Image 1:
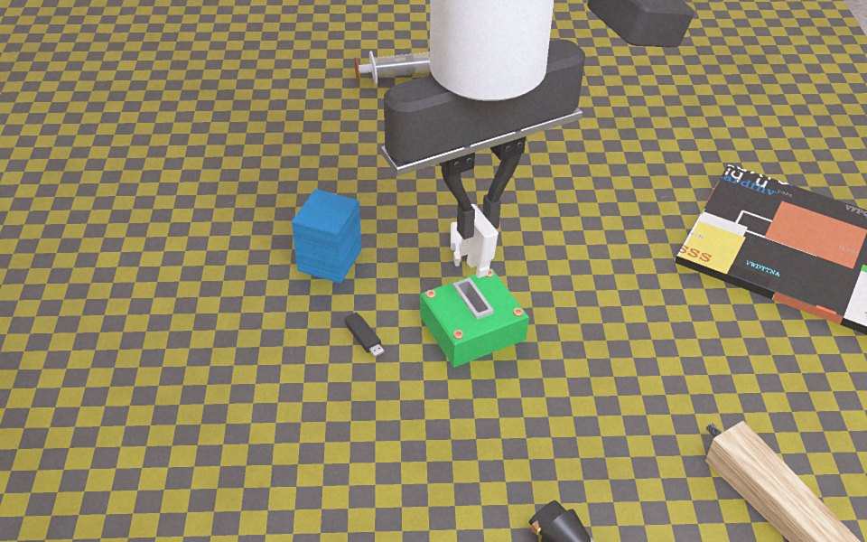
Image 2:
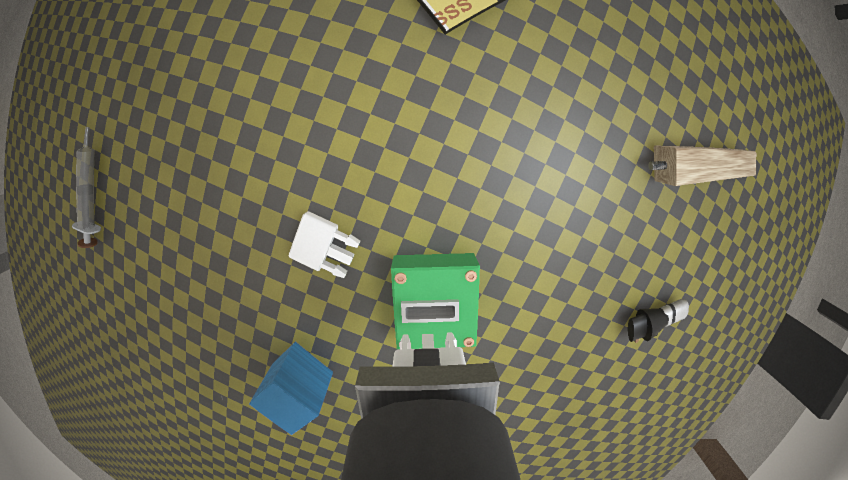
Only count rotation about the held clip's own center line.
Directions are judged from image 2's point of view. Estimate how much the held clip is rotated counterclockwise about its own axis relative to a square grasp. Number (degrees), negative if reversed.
1
